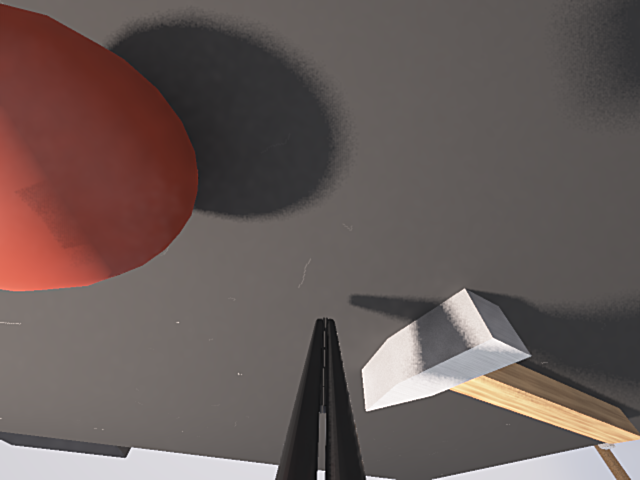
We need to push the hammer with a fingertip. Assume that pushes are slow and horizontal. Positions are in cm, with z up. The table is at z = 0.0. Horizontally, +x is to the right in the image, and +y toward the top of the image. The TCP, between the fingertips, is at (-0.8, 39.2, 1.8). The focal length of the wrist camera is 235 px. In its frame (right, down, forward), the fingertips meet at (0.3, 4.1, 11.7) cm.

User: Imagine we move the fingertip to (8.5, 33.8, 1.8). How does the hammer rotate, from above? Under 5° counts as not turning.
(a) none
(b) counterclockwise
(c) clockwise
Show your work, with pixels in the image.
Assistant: The push goes from (325, 322) to (472, 377).
In the image, it goes mostly right.
The center of mass is at (446, 361). Projected to the push's height, it's at (449, 368).
The push's line passes through the center of mass.
Pushing right, through the center of mass, slides it with almost no turn.
Answer: a
